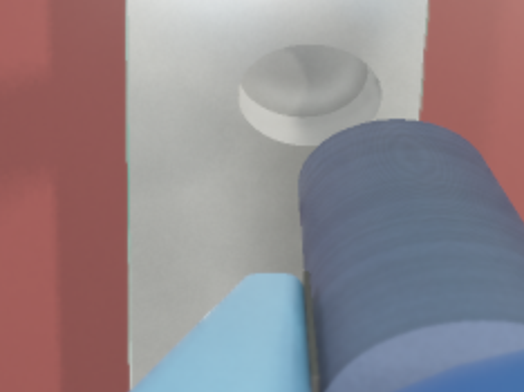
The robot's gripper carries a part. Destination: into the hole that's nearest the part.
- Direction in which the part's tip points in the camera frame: [0.01, -0.37, 0.93]

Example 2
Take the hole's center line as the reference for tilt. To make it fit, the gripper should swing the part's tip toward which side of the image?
Left
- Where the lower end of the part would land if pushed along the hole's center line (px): [351, 92]

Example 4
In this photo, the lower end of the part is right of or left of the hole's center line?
Right

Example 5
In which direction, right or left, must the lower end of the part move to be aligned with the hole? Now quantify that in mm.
8.6 mm left

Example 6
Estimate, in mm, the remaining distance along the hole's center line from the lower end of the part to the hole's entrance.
Can't tell exactly from nearly end-on: probably 50 to 77 mm. A look from the side would settle it.
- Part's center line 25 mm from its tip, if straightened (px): [416, 235]
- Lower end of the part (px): [393, 185]
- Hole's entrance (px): [309, 95]
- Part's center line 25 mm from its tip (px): [411, 237]

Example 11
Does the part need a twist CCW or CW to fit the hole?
It needs a 2° twist CW.

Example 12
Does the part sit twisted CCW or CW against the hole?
It sits twisted 2° CCW.
